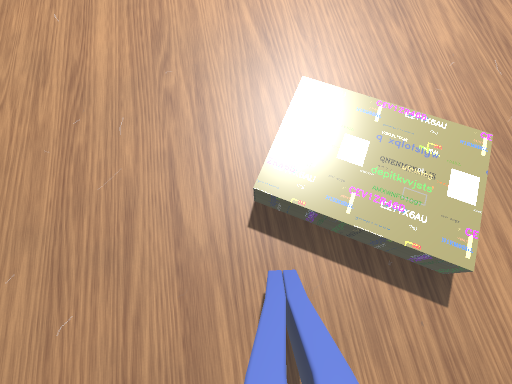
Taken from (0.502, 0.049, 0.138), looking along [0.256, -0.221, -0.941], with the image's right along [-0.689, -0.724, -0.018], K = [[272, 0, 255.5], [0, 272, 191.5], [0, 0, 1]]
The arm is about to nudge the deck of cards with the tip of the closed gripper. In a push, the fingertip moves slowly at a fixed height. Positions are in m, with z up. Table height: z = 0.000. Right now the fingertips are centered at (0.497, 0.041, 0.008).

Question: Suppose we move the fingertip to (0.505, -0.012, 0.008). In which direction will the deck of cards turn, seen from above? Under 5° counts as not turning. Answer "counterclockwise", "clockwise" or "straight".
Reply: straight

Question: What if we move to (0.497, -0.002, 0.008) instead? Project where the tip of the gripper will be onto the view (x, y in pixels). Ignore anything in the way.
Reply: (343, 221)

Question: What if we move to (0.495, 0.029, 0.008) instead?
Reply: (302, 269)
